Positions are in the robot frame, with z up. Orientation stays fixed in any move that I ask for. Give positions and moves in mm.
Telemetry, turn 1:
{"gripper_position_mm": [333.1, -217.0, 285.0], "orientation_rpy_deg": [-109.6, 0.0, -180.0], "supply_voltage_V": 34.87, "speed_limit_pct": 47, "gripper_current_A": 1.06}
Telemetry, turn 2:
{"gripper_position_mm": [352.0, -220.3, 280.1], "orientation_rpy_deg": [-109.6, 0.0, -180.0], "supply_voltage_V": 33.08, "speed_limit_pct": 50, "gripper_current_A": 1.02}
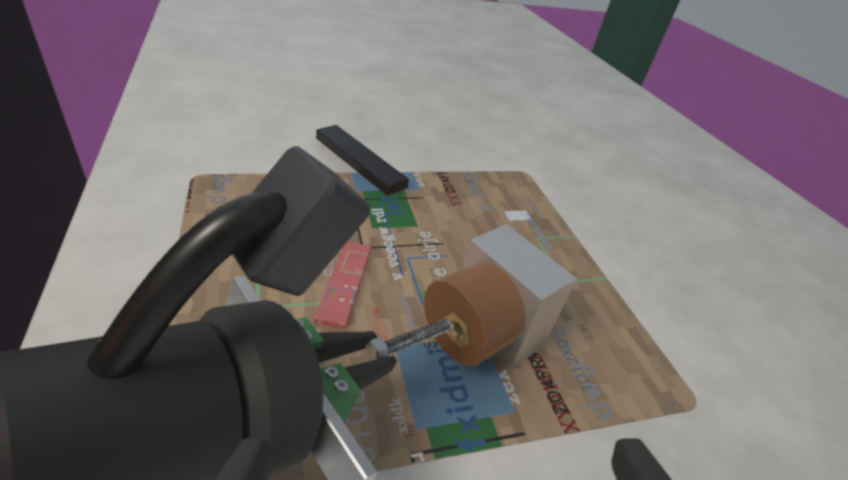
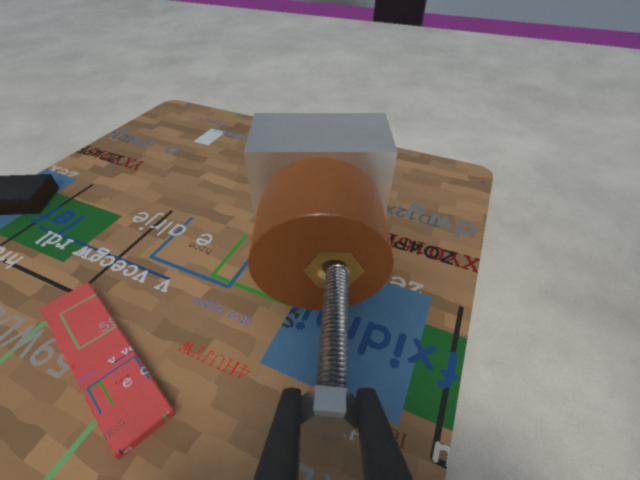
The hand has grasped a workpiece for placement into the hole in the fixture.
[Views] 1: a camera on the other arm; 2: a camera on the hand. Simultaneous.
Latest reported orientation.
[-109.6, 0.0, -180.0]

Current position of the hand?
[352.0, -220.3, 280.1]

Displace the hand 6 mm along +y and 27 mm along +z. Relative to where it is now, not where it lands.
[0.0, 6.0, 27.0]
